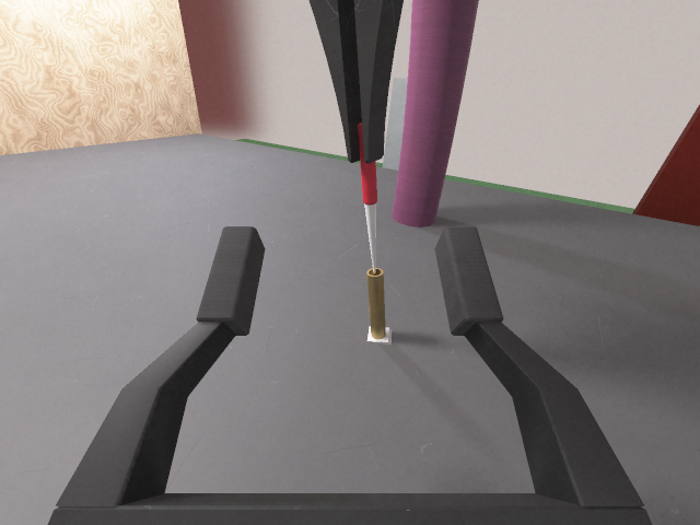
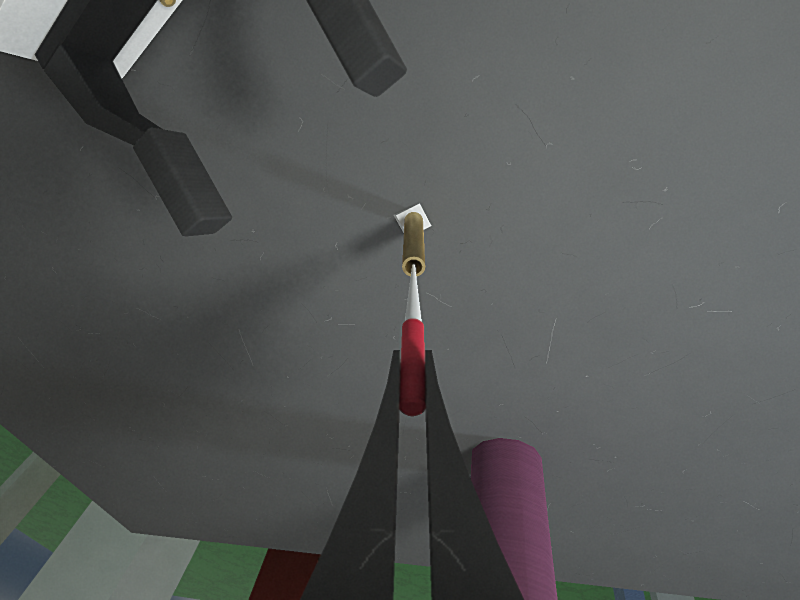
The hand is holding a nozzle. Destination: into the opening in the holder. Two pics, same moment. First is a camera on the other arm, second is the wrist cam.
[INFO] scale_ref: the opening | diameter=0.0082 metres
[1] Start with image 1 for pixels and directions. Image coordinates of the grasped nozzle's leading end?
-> (374, 272)
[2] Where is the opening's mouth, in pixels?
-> (375, 272)
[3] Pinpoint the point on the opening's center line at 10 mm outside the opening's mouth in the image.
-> (374, 259)
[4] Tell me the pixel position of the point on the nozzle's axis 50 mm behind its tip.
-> (370, 198)
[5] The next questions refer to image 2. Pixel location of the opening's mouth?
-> (413, 266)
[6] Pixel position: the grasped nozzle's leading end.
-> (413, 265)
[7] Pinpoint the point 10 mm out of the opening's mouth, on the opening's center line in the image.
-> (413, 277)
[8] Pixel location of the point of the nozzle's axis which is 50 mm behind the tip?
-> (412, 329)
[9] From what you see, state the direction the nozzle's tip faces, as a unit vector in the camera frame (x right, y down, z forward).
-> [0.03, -0.55, 0.83]
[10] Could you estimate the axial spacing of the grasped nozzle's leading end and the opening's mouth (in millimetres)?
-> 0.2 mm
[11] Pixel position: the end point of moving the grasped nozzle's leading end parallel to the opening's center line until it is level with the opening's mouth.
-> (413, 265)
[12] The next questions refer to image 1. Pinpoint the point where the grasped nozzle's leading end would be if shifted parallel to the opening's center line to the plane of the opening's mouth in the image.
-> (374, 272)
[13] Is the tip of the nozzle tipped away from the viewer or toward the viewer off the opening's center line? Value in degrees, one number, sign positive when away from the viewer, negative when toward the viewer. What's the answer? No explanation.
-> 0.5
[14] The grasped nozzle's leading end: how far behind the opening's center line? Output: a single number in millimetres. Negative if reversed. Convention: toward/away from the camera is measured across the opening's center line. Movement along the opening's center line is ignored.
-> -0.7
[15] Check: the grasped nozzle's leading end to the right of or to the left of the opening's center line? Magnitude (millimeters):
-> left, 0.4 mm
